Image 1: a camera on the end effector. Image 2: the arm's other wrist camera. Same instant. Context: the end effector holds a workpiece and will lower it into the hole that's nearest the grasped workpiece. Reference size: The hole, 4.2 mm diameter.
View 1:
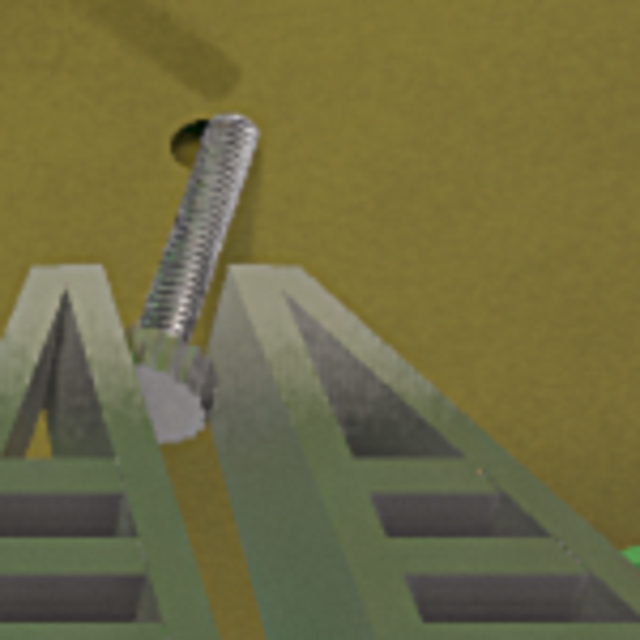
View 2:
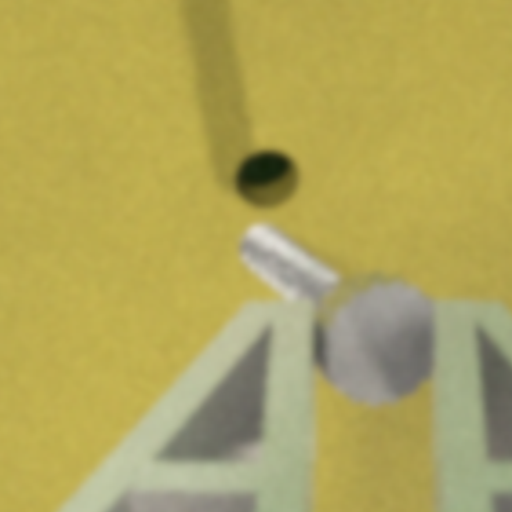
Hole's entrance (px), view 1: (206, 145)
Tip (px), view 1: (233, 129)
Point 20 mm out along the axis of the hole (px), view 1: (214, 391)
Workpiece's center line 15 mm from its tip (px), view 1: (165, 328)
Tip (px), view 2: (260, 246)
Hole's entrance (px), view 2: (267, 179)
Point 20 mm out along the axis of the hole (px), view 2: (307, 330)
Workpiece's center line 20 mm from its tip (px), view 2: (384, 343)
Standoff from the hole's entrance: 2.4 mm
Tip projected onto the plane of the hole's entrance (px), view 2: (256, 229)
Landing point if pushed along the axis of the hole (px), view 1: (232, 102)

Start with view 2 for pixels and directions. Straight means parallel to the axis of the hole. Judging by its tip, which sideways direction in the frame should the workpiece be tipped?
Right

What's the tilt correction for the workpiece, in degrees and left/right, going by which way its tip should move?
15° right

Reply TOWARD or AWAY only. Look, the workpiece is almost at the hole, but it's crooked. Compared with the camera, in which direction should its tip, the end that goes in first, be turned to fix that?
TOWARD

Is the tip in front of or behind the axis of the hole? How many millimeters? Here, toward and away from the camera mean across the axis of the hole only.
Behind, 3.3 mm

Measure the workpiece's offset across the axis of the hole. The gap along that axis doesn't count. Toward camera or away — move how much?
3.3 mm toward the camera.

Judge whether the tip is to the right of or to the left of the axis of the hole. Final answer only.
Left

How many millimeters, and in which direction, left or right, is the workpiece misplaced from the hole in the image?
1.5 mm, left

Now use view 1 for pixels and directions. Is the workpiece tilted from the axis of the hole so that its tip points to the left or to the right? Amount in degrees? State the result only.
Right, 16 deg

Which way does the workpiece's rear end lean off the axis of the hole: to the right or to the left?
Left

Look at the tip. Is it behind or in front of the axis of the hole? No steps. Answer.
In front

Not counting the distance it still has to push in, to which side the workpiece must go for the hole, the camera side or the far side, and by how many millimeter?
To the far side, 3.3 mm.

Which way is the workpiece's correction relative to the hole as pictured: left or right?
Left
